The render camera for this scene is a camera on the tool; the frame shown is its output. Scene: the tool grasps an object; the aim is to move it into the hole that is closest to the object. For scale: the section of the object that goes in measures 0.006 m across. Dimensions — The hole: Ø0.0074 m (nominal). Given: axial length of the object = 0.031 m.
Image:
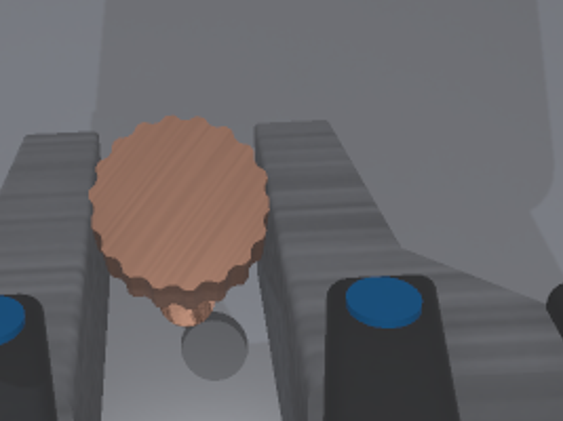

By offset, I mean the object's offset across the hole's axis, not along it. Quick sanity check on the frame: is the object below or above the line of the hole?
Above
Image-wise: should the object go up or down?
Down
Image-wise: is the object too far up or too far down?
Too far up
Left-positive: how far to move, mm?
-3.0 mm
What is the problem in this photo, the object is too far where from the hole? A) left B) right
A
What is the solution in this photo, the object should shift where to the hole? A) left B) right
B
